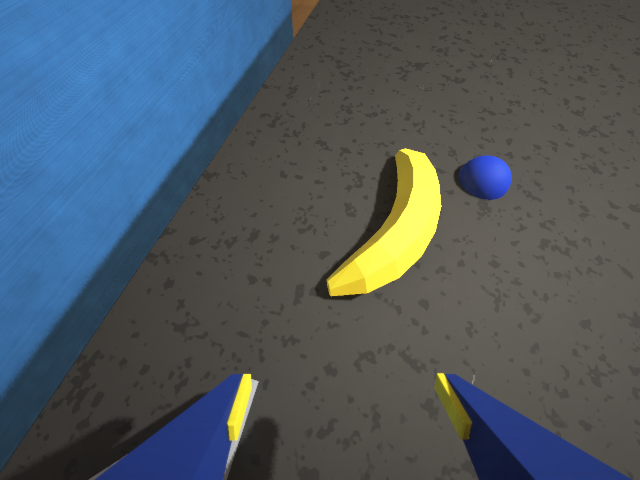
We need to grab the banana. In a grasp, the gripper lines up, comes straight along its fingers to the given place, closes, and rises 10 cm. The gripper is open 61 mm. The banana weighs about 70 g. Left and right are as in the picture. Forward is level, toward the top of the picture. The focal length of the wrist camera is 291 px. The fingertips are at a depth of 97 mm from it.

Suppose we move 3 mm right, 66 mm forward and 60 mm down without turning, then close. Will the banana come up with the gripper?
No

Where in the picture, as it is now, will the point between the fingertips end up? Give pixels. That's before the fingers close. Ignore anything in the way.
[335, 268]

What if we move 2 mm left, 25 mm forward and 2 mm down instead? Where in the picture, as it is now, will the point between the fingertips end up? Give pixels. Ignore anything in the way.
[334, 308]

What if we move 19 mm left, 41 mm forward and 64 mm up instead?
[269, 138]
